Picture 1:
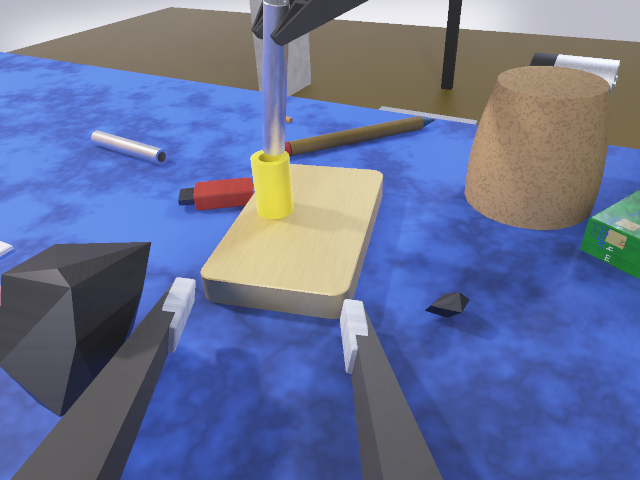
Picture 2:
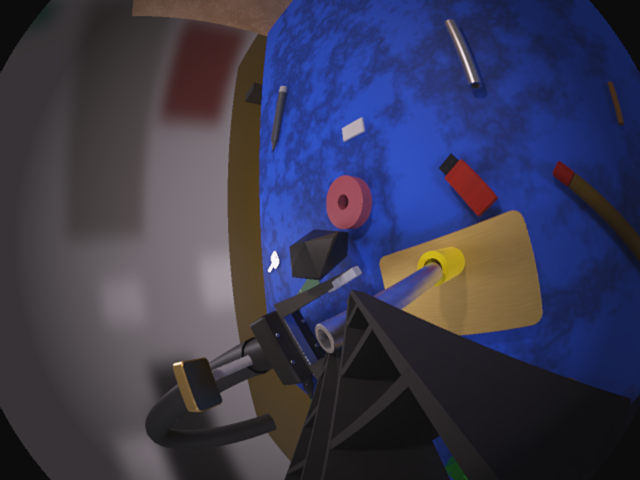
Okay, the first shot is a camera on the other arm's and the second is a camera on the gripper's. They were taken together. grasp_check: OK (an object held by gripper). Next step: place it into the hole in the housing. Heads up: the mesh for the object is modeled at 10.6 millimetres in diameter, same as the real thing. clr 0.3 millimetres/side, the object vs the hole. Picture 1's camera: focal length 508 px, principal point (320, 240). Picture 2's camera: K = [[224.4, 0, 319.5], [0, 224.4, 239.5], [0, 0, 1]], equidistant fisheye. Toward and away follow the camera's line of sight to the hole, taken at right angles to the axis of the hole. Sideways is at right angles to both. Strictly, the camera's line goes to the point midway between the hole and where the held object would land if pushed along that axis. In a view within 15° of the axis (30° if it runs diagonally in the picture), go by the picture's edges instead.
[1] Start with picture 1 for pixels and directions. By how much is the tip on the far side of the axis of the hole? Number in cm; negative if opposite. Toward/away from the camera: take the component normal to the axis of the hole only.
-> 0.09

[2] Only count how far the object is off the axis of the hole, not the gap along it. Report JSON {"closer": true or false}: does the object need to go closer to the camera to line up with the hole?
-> {"closer": true}

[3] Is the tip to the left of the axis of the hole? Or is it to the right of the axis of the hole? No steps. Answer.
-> Right

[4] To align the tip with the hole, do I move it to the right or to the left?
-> Left

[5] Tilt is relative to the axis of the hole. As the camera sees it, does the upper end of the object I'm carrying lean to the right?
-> Yes

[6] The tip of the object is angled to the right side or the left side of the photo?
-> It is angled to the left side.

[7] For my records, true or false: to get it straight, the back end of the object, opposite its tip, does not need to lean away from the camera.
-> False
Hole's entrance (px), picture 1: (269, 156)
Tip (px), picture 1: (273, 149)
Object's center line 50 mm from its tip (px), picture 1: (275, 46)
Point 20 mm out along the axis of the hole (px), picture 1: (265, 117)
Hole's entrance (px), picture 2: (432, 268)
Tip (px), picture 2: (433, 272)
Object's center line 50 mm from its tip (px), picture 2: (364, 317)
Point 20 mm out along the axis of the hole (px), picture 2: (414, 275)
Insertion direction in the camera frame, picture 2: [0.80, -0.05, 0.60]
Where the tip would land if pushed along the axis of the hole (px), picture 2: (436, 271)
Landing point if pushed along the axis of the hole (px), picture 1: (274, 155)

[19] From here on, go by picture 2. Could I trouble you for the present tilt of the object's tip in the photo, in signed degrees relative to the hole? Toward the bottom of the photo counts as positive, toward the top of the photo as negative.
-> -8°
